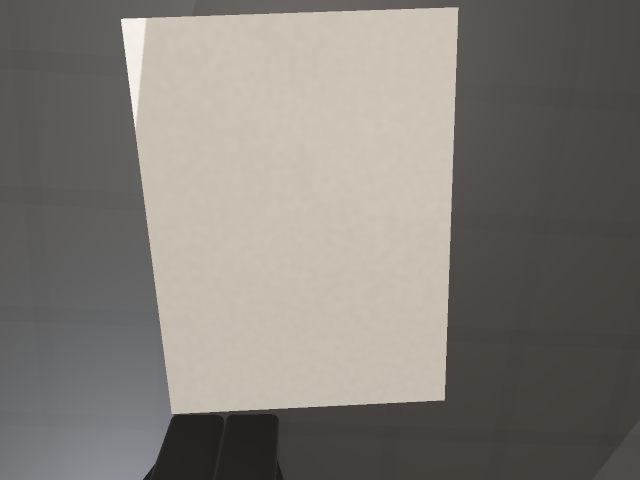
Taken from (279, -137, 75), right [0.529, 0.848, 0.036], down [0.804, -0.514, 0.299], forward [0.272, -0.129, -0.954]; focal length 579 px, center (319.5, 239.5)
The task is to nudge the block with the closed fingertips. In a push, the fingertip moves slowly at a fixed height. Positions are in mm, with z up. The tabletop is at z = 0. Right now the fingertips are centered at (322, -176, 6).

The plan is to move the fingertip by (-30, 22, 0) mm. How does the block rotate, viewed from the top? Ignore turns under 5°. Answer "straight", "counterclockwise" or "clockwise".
clockwise

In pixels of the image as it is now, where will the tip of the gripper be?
(236, 228)

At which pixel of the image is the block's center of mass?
(300, 195)

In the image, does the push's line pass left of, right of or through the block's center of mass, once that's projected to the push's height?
Left of it
